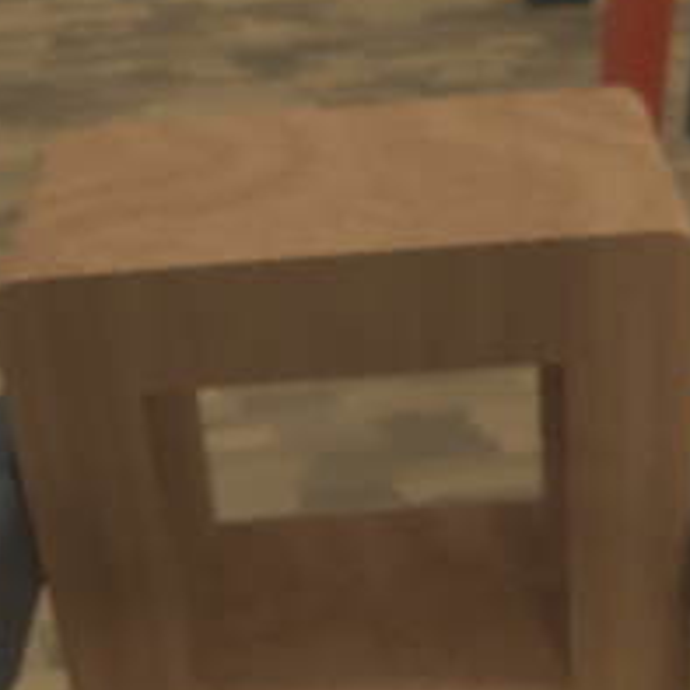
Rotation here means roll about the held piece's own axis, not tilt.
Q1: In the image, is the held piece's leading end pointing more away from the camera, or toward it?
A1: away
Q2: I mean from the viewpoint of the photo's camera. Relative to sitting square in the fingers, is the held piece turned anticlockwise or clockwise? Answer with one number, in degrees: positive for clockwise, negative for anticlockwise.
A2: -4
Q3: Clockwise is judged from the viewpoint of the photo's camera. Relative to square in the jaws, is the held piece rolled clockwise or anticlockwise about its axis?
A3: anticlockwise
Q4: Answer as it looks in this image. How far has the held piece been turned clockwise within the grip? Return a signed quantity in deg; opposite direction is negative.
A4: -4
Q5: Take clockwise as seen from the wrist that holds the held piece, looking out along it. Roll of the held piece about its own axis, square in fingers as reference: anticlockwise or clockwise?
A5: anticlockwise
